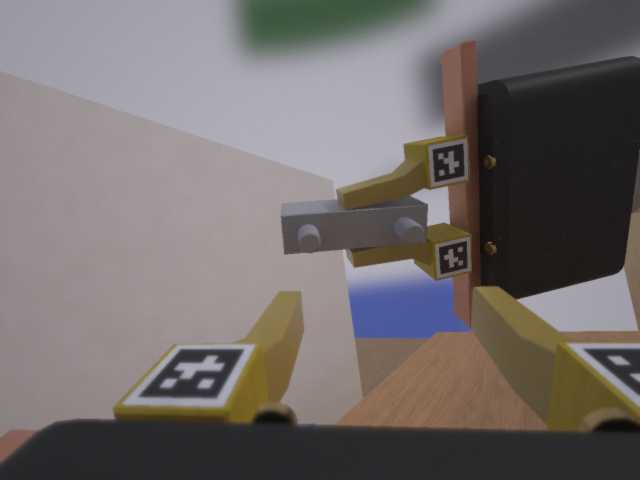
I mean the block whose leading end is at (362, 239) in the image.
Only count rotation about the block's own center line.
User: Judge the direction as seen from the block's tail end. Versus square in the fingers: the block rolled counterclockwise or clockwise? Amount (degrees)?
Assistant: Counterclockwise, 7 degrees
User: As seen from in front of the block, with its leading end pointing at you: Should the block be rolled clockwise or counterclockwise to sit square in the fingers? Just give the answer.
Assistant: Counterclockwise
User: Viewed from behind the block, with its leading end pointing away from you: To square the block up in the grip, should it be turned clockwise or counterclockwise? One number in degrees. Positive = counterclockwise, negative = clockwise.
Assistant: -7
